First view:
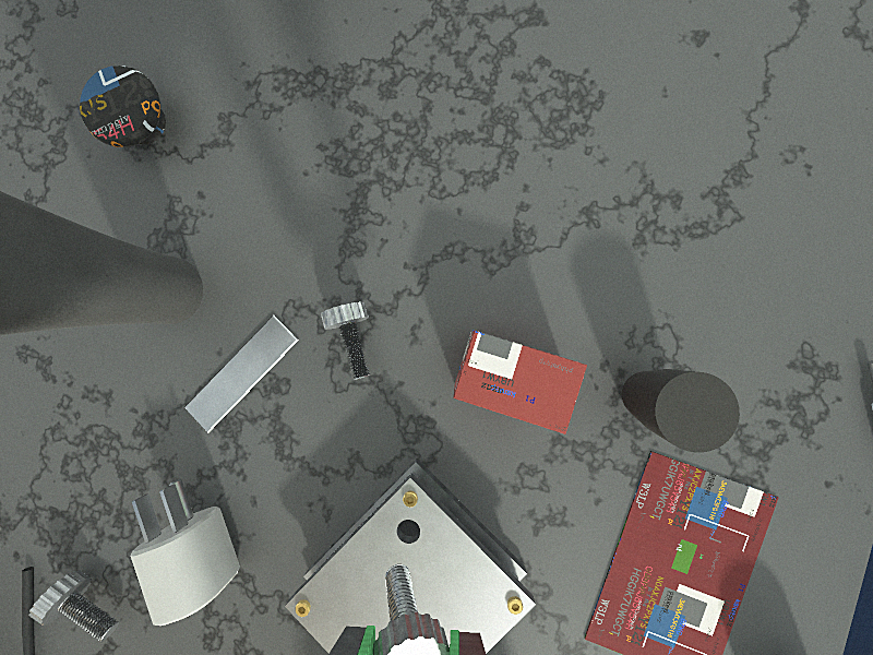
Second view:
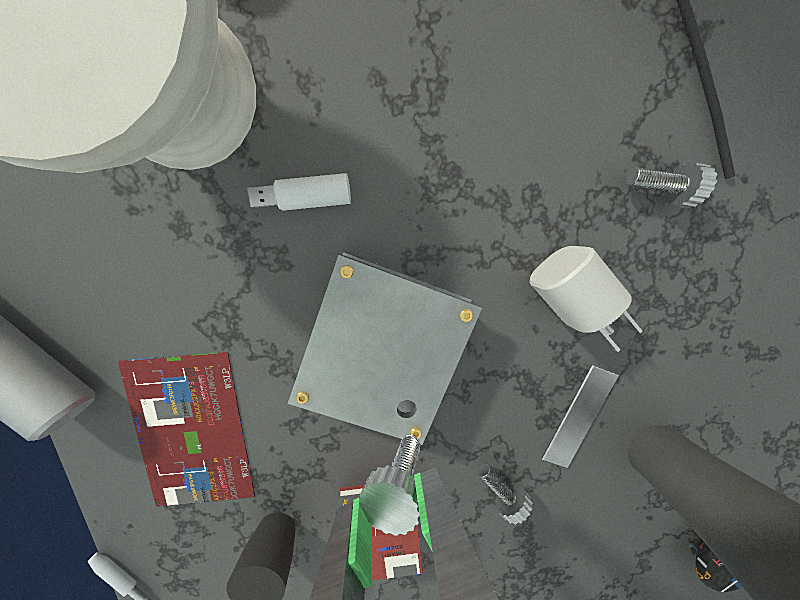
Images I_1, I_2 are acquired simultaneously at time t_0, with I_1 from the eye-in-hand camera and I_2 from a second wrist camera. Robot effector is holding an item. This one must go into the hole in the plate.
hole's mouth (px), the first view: (408, 531)
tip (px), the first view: (397, 574)
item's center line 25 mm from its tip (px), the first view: (409, 650)
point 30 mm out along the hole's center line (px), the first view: (394, 586)
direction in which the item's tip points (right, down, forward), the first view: [-0.22, -0.08, 0.97]
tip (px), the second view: (411, 443)
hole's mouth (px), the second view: (406, 409)
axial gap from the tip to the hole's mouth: 24.9 mm
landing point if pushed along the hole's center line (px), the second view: (406, 409)
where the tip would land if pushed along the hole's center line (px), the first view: (408, 531)
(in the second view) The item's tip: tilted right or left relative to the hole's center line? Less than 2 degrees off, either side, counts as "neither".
right
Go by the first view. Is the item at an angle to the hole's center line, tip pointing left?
yes
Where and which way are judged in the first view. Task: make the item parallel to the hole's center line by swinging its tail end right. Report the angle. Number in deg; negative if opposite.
-18
